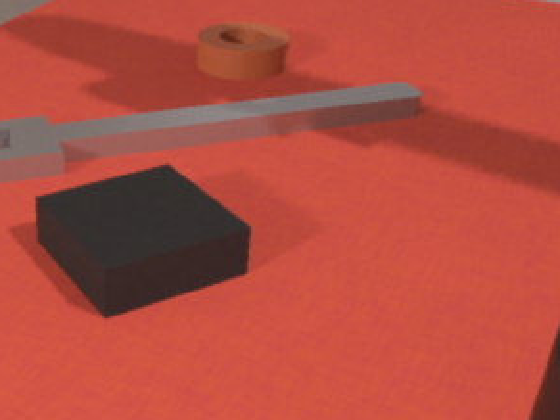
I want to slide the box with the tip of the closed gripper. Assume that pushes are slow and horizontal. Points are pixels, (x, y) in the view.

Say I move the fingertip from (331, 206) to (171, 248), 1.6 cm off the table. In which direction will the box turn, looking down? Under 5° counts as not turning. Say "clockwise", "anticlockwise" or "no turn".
clockwise

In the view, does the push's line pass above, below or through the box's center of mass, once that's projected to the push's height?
Below it

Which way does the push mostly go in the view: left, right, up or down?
left
